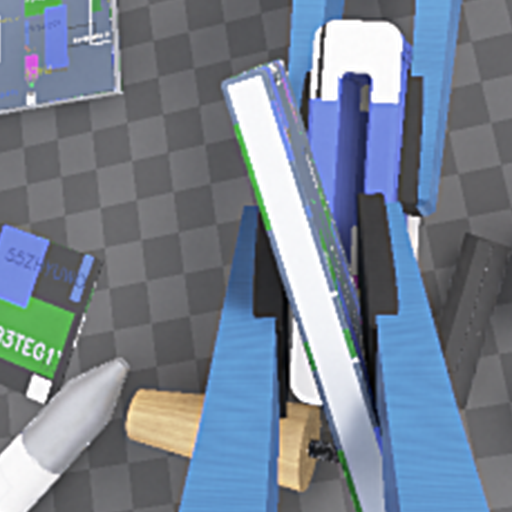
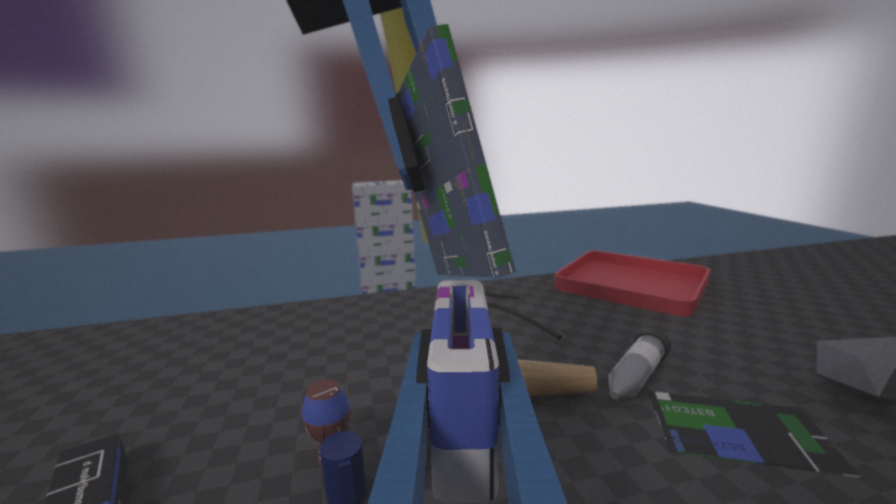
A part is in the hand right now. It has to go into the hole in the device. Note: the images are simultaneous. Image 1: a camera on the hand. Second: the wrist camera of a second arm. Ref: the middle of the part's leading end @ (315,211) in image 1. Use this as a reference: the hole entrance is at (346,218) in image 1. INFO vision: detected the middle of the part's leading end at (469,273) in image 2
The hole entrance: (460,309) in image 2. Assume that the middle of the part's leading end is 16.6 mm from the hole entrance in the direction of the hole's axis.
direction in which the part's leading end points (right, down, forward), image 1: [0.01, 0.02, 1.00]
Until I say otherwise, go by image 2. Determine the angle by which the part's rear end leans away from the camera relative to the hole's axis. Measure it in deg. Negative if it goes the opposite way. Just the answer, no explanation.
9
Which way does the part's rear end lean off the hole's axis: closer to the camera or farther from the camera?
farther
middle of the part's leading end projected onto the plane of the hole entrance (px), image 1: (331,211)
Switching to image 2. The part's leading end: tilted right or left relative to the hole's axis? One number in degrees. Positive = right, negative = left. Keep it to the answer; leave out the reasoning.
15
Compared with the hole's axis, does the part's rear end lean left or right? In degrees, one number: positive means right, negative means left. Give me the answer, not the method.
-15
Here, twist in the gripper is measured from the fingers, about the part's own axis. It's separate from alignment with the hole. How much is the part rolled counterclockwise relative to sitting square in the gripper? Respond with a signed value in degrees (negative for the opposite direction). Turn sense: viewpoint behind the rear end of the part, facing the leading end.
16
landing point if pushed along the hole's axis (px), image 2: (469,310)
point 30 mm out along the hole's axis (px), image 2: (458,241)
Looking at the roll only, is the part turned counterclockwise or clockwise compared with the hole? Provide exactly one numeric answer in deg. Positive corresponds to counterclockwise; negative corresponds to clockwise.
21
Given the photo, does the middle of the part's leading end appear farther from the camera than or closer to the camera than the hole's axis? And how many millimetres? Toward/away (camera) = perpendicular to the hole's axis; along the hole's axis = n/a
1.2 mm closer
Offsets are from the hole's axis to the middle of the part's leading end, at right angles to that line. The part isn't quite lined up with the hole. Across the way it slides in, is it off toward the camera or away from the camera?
toward
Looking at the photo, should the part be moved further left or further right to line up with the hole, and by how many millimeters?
Further left, 4.1 mm
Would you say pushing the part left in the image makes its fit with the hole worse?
No
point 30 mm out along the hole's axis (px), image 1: (318,218)
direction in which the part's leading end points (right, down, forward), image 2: [0.27, 0.96, 0.07]
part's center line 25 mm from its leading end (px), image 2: (453,215)
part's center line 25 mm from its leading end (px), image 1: (315,232)
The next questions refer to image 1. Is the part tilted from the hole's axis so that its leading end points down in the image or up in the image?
up
